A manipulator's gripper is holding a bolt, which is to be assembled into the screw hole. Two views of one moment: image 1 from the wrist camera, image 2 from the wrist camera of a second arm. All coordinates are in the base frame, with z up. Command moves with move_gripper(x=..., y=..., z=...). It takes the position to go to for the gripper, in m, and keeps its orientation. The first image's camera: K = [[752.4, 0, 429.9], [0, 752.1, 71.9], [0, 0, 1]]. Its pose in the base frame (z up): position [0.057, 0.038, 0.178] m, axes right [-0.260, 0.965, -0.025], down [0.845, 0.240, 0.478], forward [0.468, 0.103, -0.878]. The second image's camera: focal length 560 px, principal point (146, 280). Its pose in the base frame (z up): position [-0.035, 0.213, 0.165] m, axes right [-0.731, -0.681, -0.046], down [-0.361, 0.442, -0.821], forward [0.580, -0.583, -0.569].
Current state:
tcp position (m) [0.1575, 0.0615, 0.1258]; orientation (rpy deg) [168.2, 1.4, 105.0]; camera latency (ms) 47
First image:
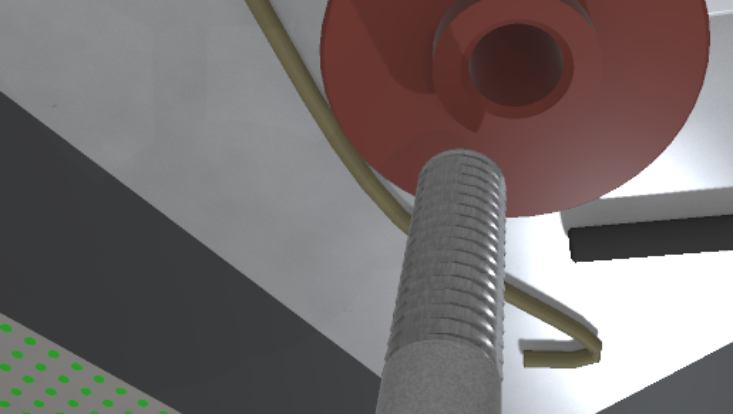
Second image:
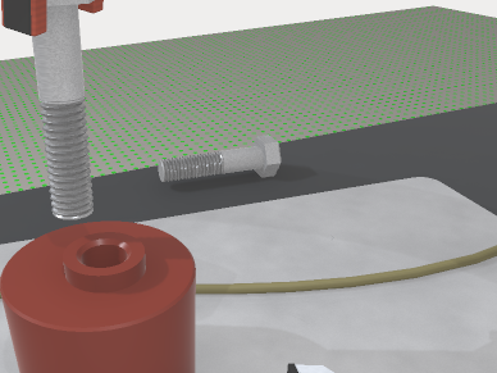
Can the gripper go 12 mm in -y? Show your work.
Now at [0.1575, 0.0615, 0.1258]
Move by [0.0000, -0.0120, 0.0000]
x: 0.1575 + 0.0000 = 0.1575
y: 0.0615 - 0.0120 = 0.0495
z: 0.1258 + 0.0000 = 0.1258
Final answer: move_gripper(x=0.1575, y=0.0495, z=0.1258)
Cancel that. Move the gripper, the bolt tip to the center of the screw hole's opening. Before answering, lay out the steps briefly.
Now at [0.1575, 0.0615, 0.1258]
Move by [-0.0253, 0.0053, -0.0101]
x: 0.1575 - 0.0253 = 0.1322
y: 0.0615 + 0.0053 = 0.0668
z: 0.1258 - 0.0101 = 0.1157
Final answer: move_gripper(x=0.1322, y=0.0668, z=0.1157)
